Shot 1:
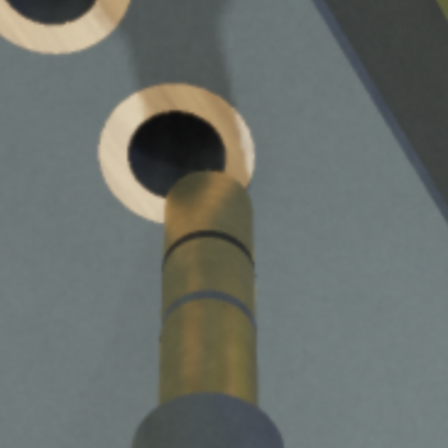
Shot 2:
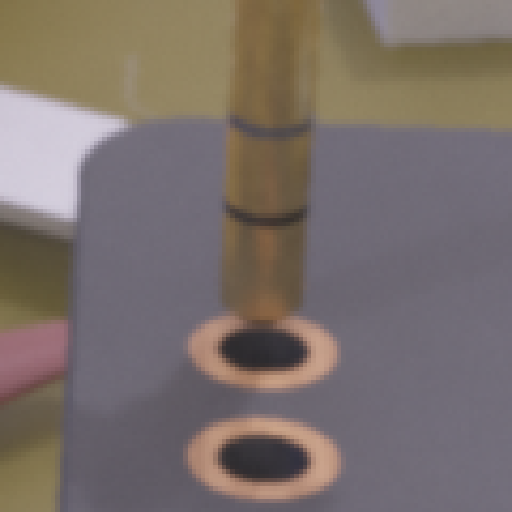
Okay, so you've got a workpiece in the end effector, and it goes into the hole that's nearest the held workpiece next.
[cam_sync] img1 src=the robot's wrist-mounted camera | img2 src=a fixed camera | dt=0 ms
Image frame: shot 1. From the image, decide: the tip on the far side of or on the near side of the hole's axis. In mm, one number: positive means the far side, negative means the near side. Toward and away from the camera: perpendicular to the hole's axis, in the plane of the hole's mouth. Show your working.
Shot 1: tip at (208, 203), hole at (177, 156)
Shot 2: tip at (260, 309), hole at (263, 350)
Let g be the gap along the axis, d the offset away from shot 1's camera, and s the offset to the right in shot 1
s ≈ 2.3 mm
In shot 1 it looks 3.2 mm out along the axis: 0.48 g + 0.88 d - 0.01 s = 3.2
In shot 2 it looks 3.1 mm out along the axis: 0.86 g + 0.44 d + 0.26 s = 3.1
Solving: g = 1.4 mm, d = 2.9 mm
Answer: 2.9
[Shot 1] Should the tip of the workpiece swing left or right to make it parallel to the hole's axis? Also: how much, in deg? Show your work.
Tip at (208, 203)
20 mm back along its center line: (208, 362)
If it were straight, that would be at (210, 362)
The difference has a component of 2.5 px left
At about 15.51 px/mm, that's 2.5 / 15.51 = 0.2 mm
Its rear end leans asin(0.2 / 20) = 1° that way, so its tip points right
Answer: 1° left
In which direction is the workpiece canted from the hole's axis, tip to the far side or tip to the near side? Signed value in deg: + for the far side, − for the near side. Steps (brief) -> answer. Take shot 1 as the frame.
Tip at (208, 203)
20 mm back along its center line: (208, 362)
If it were straight, that would be at (210, 362)
The difference has a component of 0.5 px to the near side
At about 12.94 px/mm, that's 0.5 / 12.94 = 0.0 mm
Its rear end leans asin(0.0 / 20) = 0° that way
Answer: 0
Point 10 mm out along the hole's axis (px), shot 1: (176, 229)
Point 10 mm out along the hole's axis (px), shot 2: (269, 234)
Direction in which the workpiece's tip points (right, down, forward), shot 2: [0.01, 0.88, 0.48]
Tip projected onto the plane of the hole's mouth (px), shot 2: (259, 325)
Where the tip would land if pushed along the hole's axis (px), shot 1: (208, 194)
